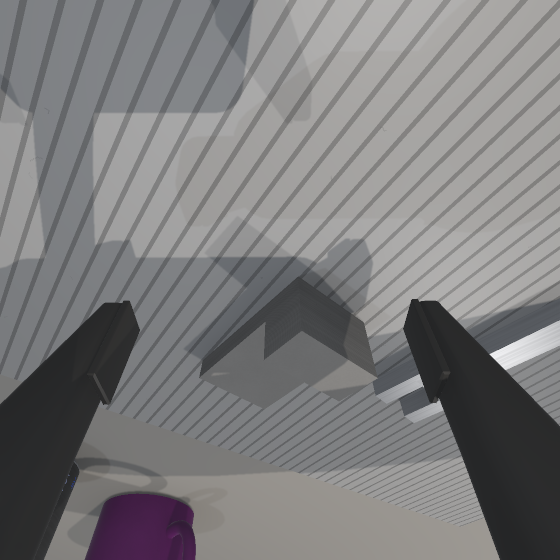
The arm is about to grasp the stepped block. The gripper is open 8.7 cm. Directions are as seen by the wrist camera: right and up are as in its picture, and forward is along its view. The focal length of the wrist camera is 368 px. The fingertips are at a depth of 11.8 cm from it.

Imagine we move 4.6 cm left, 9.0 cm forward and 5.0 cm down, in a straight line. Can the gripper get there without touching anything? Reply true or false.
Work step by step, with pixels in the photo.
Path of the gripper's tip: [271, 314] to [193, 388]
Height above the table: 5.3 cm to 1.3 cm
After 4.9 cm, a finger hits the stepped block at [332, 350].
Answer: false

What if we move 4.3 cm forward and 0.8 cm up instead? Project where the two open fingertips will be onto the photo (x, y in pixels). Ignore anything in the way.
[173, 286] and [373, 285]

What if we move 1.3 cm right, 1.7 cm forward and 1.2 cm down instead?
[190, 343] and [427, 342]

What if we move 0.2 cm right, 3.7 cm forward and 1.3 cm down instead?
[175, 337] and [382, 335]

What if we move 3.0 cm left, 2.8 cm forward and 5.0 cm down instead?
[88, 435] and [307, 434]

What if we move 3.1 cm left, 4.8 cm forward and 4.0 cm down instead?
[109, 393] and [301, 392]

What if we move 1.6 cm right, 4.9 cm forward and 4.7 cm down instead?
[212, 409] and [403, 408]

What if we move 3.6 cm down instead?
[135, 427] and [406, 426]
